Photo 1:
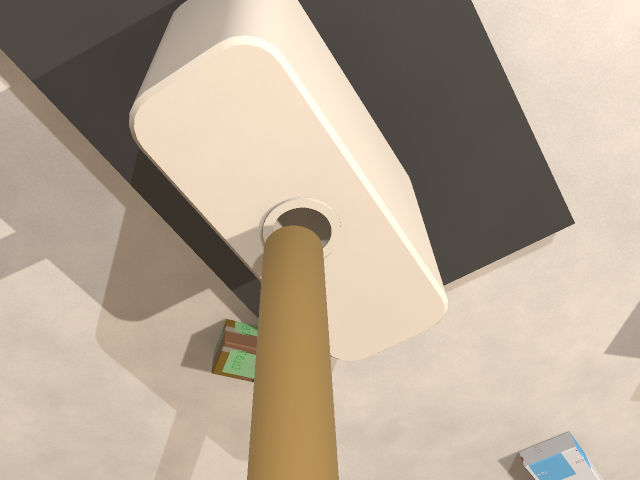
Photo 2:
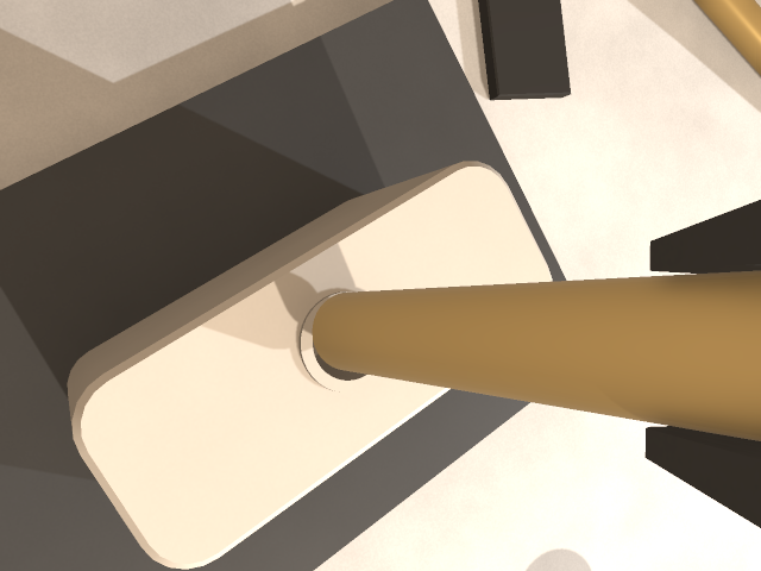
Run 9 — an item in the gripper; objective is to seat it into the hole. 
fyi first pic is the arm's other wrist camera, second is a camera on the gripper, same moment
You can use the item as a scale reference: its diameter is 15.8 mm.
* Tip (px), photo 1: (293, 250)
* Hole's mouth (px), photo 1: (302, 232)
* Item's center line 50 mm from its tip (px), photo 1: (293, 388)
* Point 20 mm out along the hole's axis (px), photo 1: (304, 279)
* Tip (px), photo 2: (348, 331)
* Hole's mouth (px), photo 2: (349, 342)
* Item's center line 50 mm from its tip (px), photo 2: (491, 339)
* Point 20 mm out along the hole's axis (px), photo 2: (387, 347)
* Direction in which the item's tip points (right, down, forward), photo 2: [-0.45, 0.03, 0.89]
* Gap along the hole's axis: 5.3 mm
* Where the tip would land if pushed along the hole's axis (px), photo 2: (339, 330)
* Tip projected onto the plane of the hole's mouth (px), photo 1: (293, 239)

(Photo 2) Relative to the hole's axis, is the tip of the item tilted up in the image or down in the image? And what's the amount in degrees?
Down, 1°

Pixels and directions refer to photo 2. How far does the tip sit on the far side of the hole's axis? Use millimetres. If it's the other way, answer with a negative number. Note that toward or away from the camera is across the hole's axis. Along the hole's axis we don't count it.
-2.5

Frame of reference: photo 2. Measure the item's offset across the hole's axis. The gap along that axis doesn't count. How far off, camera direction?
2.5 mm too close to the camera.

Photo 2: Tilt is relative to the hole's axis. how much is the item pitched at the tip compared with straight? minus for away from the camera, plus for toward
+4°

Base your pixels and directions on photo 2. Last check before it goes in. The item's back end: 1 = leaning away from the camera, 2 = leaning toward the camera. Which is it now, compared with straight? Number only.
1

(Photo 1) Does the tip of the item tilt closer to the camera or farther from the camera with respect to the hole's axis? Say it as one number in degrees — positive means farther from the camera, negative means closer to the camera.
4

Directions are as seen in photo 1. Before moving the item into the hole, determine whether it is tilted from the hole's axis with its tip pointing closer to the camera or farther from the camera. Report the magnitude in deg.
Farther, 4°
